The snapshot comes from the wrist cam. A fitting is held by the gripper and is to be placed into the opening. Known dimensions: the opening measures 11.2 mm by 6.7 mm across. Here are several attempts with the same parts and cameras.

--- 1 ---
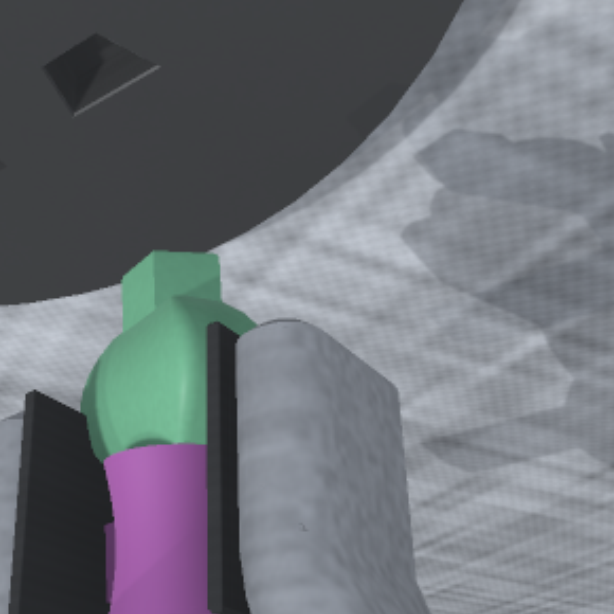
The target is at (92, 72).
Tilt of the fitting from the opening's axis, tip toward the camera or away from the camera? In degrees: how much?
Toward, 9.9 degrees

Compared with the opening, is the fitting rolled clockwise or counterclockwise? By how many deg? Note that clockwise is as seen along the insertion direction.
Counterclockwise, 23.1 degrees

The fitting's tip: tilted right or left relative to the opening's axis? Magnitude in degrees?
Left, 4.7 degrees

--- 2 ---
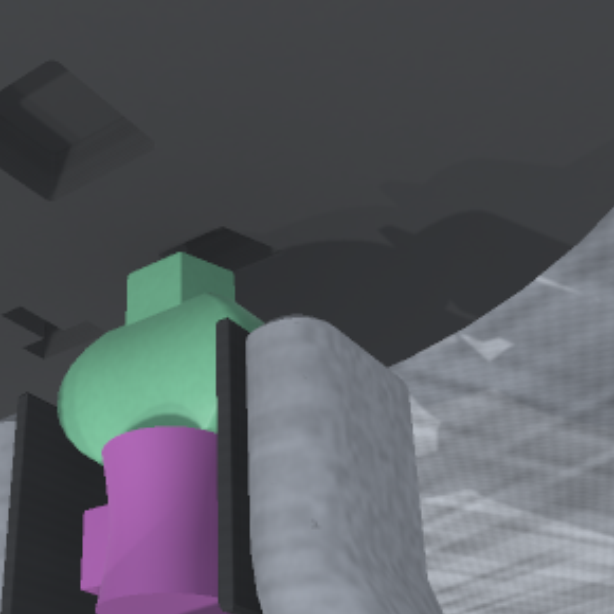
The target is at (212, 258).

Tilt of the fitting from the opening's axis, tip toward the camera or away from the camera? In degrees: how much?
0.0 degrees

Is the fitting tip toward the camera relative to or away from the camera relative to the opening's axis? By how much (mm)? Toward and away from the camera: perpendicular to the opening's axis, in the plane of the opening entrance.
Toward, 1 mm

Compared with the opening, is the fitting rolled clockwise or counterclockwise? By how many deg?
0.0 degrees

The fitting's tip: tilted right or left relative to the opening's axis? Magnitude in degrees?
0.0 degrees

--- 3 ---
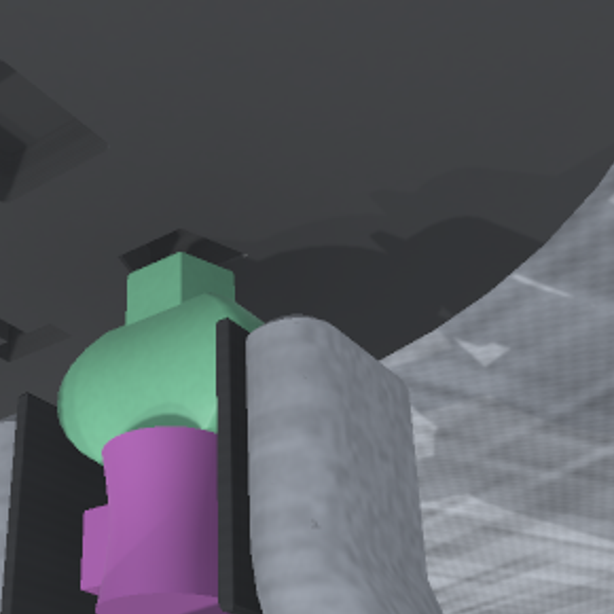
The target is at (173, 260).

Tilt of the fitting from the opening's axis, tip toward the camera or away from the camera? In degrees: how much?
0.0 degrees

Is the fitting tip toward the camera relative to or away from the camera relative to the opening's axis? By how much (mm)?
0 mm

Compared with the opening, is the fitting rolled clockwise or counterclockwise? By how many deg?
0.0 degrees

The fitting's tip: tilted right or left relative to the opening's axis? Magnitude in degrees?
0.0 degrees

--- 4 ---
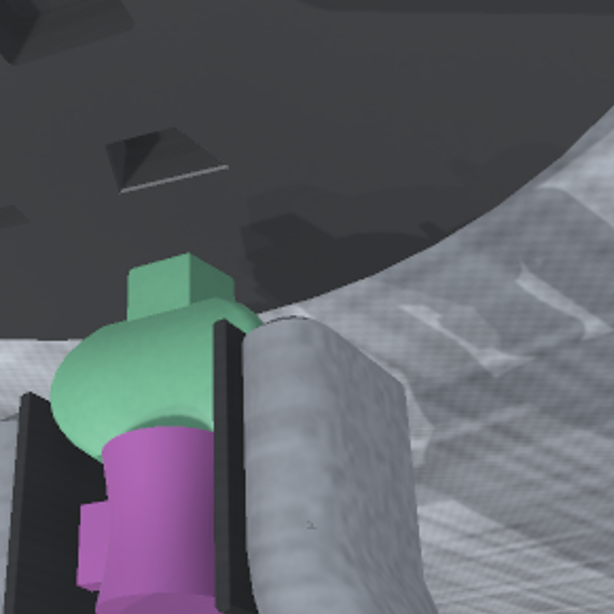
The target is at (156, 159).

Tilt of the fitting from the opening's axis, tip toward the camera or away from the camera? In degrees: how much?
Away, 1.7 degrees

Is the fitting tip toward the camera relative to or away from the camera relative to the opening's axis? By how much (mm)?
Away, 2 mm

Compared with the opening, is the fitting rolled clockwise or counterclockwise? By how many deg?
Counterclockwise, 1.6 degrees

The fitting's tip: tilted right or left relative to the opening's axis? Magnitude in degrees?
Left, 3.5 degrees

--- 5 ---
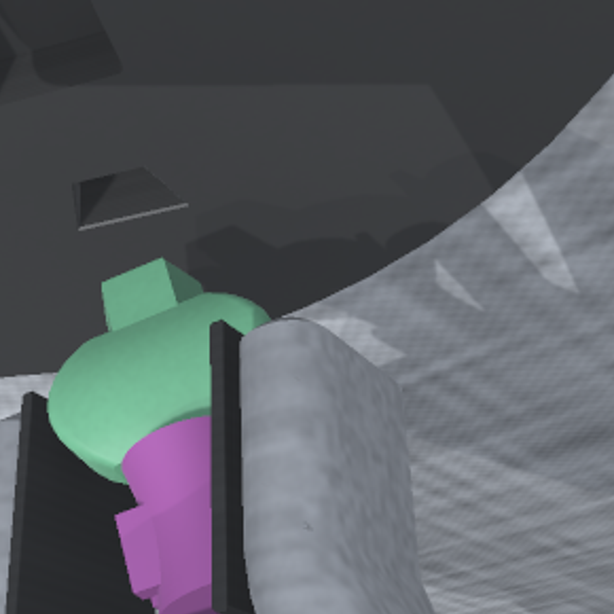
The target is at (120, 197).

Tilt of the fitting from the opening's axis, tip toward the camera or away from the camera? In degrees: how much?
Away, 3.6 degrees

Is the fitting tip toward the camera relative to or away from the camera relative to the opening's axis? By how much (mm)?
Toward, 1 mm

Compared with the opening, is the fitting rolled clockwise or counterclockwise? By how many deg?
Counterclockwise, 1.0 degrees

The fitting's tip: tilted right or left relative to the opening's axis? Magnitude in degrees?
Left, 11.6 degrees

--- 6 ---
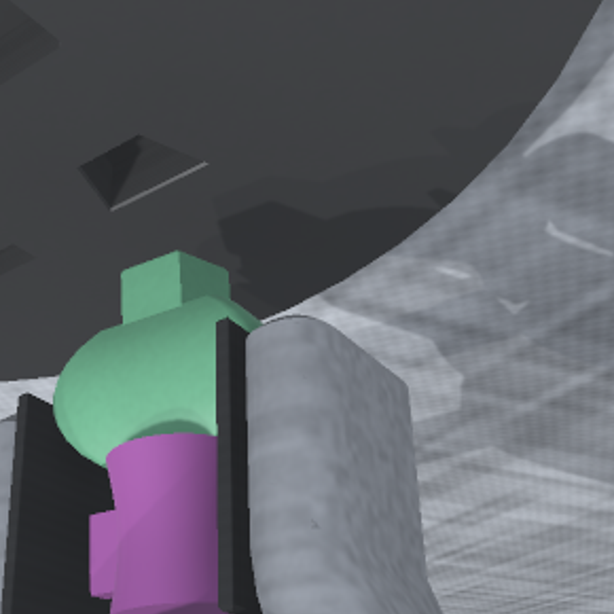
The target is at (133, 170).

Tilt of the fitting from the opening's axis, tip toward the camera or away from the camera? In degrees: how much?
Toward, 2.0 degrees

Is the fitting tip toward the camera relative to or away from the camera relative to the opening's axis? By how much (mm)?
Away, 3 mm

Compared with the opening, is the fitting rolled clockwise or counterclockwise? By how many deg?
Clockwise, 5.5 degrees

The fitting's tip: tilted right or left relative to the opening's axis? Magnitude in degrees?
Left, 1.8 degrees

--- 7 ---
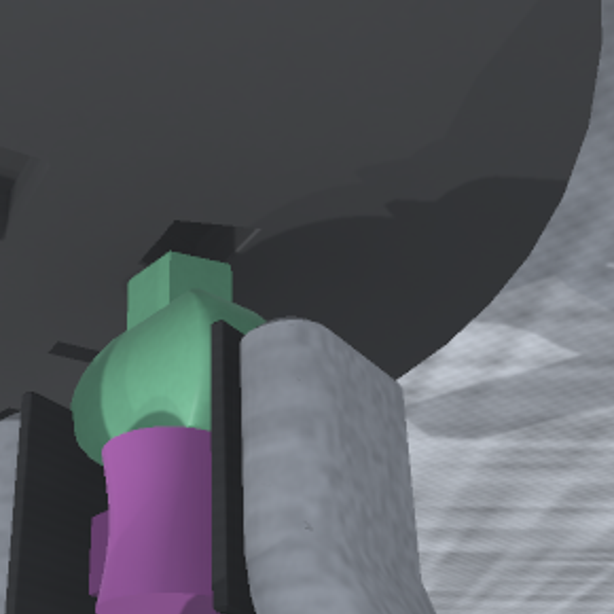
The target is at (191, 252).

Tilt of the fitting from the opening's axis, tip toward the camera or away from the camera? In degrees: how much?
0.0 degrees

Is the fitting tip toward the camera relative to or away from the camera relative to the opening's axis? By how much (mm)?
Away, 3 mm

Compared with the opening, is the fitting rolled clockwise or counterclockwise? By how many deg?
Clockwise, 11.9 degrees

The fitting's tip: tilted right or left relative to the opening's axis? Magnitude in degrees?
0.0 degrees

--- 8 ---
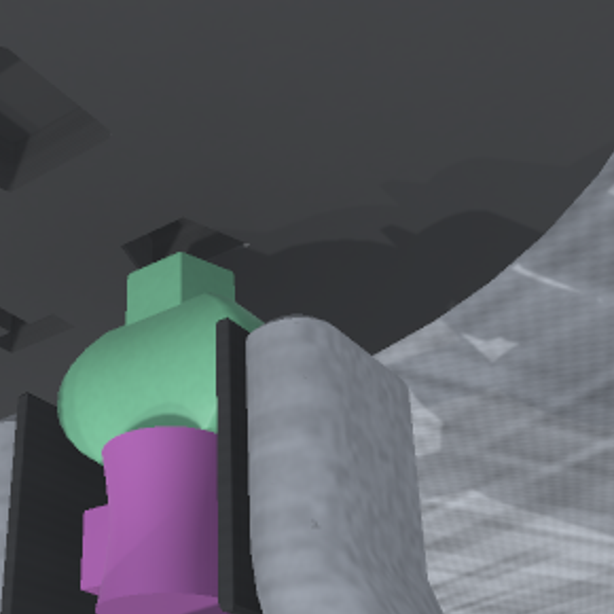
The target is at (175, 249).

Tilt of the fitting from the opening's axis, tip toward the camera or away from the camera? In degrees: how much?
0.0 degrees

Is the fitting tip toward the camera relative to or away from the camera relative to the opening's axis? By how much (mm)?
0 mm

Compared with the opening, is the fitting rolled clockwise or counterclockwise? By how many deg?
0.0 degrees

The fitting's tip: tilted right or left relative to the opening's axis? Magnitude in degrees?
0.0 degrees
